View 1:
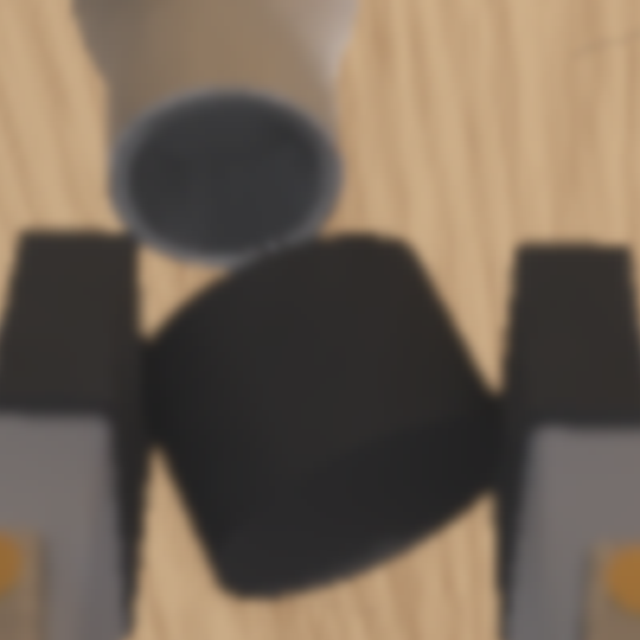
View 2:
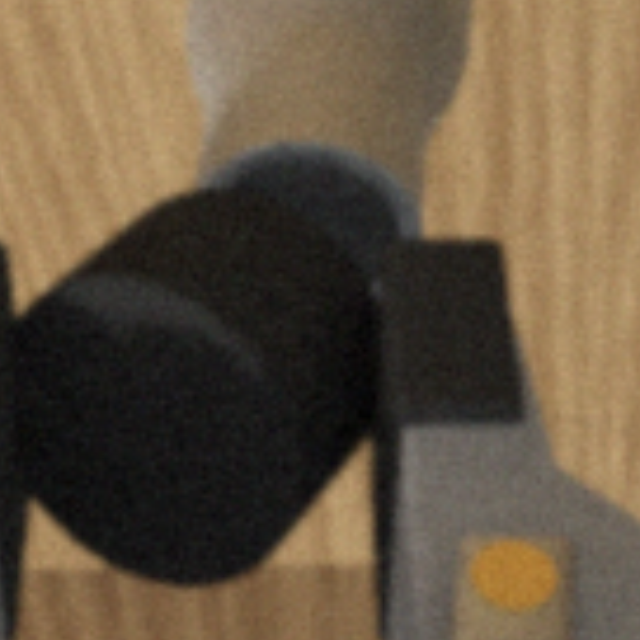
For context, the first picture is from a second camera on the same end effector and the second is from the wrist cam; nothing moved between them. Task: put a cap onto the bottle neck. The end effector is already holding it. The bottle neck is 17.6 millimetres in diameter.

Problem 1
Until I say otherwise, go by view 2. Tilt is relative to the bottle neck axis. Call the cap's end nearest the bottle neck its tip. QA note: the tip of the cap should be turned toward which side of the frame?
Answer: Left
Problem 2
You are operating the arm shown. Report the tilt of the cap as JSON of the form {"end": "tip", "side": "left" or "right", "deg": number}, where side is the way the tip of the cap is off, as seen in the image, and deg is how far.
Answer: {"end": "tip", "side": "right", "deg": 22}
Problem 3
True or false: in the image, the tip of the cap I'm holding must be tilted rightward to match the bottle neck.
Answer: False
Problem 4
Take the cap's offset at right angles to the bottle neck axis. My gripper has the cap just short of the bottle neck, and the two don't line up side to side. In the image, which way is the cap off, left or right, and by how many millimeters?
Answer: Left, 3.3 mm
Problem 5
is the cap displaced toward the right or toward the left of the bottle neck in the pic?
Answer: toward the left
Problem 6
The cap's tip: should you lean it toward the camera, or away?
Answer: toward
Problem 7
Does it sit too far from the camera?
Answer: No.
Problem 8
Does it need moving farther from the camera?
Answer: Yes.
